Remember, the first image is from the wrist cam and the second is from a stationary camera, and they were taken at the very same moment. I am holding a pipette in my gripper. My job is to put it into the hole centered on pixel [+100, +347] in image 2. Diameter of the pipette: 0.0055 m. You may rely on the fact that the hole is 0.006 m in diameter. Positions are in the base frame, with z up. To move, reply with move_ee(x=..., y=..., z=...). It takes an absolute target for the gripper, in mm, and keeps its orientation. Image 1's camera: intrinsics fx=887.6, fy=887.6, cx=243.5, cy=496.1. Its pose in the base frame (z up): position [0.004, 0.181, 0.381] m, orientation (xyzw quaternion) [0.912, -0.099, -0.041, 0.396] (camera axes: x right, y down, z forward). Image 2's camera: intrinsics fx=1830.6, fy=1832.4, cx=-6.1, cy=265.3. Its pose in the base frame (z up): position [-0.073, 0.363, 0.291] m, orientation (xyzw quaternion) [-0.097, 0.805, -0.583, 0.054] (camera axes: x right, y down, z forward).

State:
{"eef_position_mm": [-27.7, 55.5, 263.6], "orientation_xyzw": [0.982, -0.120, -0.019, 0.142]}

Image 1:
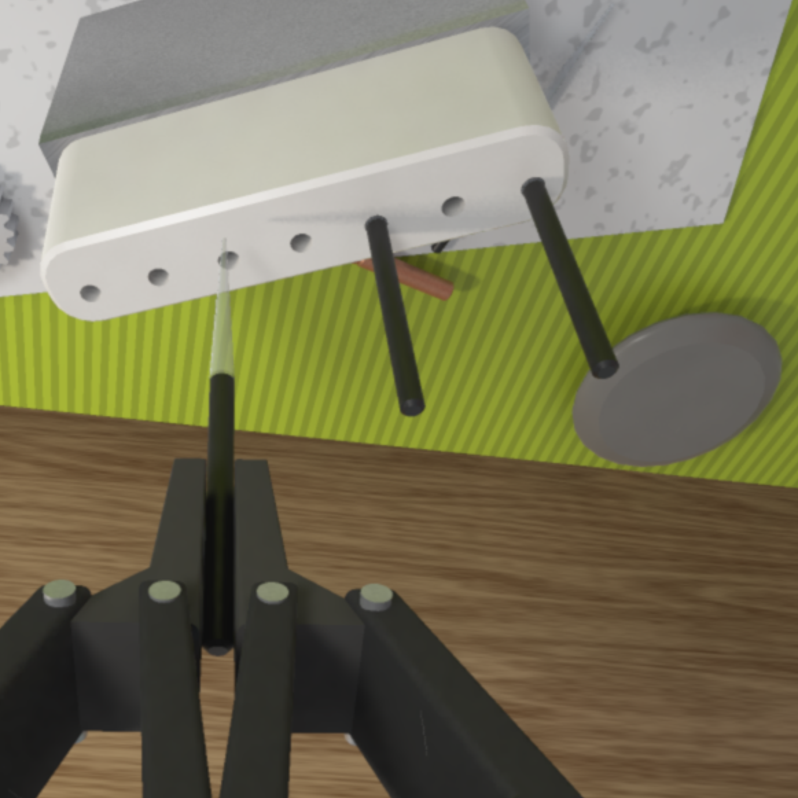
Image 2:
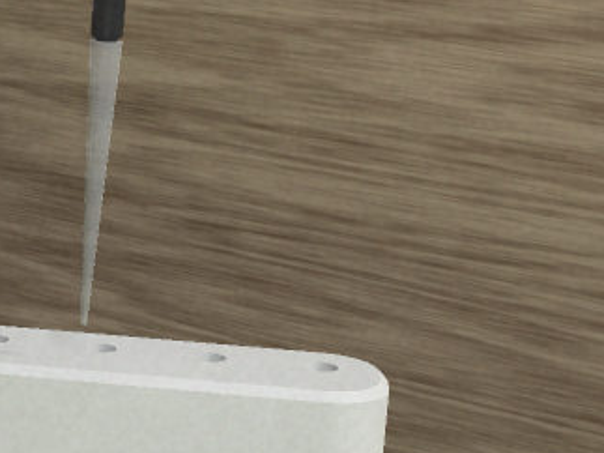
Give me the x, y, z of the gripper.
[-27.7, 55.5, 263.6]
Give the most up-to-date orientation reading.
[0.982, -0.120, -0.019, 0.142]
